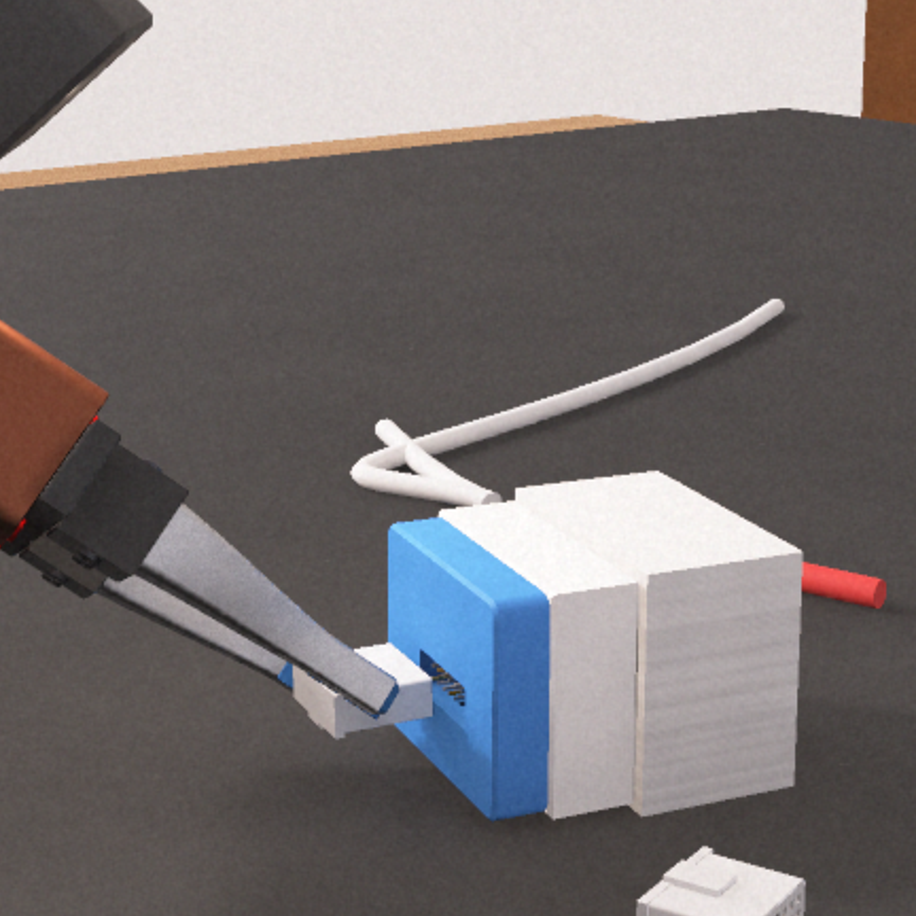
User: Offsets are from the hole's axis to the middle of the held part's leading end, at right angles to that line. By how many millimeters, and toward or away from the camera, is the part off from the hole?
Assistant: 7.6 mm away from the camera.

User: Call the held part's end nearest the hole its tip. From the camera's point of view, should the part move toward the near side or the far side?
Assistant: Toward the near side.

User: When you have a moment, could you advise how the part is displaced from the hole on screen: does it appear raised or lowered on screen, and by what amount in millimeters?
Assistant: Raised, 2.9 mm

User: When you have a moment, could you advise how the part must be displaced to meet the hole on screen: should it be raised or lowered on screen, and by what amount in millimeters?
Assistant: Lowered, 2.9 mm

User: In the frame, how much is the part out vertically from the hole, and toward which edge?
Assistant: 2.9 mm, toward the top edge

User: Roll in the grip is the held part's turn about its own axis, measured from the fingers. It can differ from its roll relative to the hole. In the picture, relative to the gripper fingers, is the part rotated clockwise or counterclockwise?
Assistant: It's rotated clockwise.

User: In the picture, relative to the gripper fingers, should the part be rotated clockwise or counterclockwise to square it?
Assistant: It should be rotated counterclockwise.

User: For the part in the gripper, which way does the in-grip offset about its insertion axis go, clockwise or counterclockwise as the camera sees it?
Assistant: clockwise
